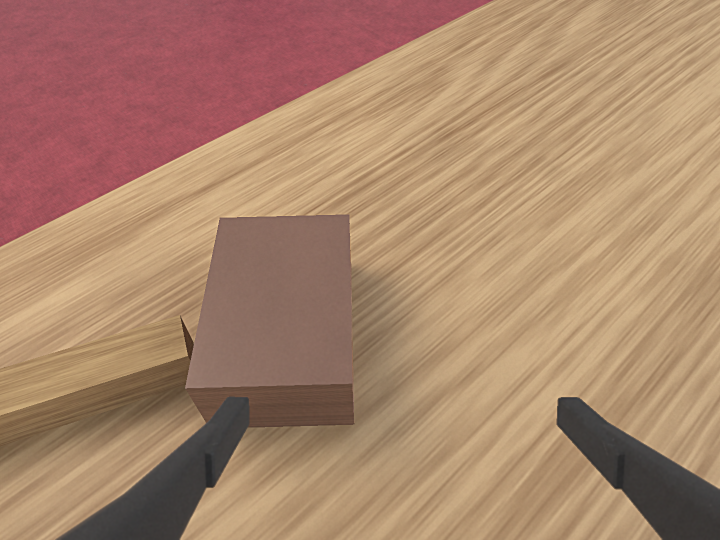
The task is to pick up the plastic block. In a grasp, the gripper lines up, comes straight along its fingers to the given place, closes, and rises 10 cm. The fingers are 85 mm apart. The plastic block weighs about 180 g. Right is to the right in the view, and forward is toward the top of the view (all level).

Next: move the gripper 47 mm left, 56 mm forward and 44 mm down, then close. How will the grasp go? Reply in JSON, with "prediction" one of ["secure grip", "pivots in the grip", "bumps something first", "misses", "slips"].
{"prediction": "secure grip"}

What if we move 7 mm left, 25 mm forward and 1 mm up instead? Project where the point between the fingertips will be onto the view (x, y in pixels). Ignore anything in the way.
[374, 331]

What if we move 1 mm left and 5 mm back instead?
[399, 428]

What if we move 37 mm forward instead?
[396, 301]

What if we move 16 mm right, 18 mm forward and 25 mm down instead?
[442, 390]

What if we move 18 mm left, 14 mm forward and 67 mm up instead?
[322, 199]

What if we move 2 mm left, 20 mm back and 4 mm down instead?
[396, 492]

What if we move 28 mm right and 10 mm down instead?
[498, 424]
